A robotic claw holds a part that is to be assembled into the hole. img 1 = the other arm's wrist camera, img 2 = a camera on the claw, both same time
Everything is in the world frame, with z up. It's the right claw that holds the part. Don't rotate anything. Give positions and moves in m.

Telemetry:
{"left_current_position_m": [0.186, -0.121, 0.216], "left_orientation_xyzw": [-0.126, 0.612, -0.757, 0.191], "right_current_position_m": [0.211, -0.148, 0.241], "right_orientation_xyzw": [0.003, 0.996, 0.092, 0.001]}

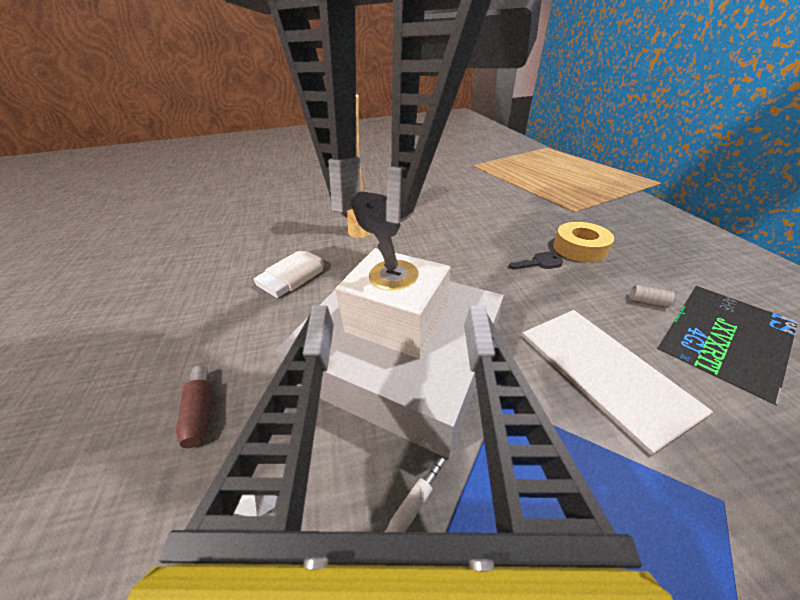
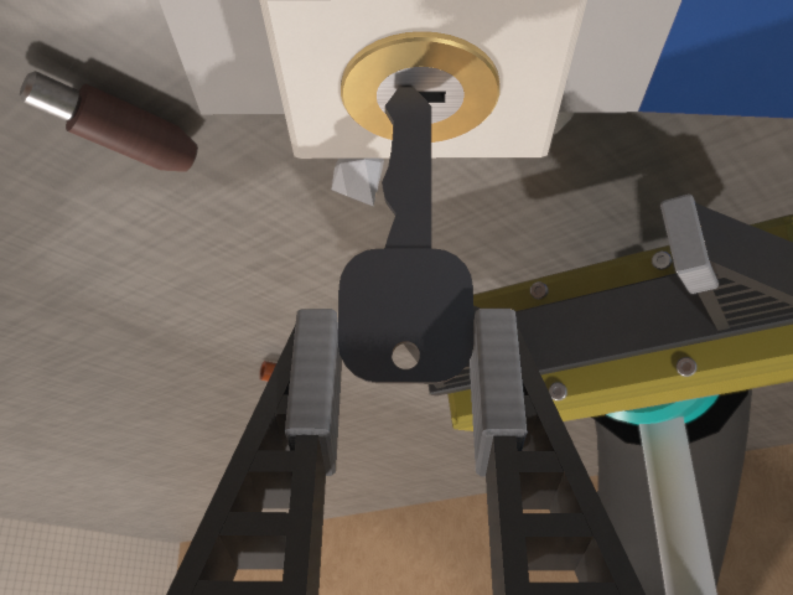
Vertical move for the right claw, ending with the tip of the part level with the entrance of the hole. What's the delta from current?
[0.000, 0.000, 0.000]
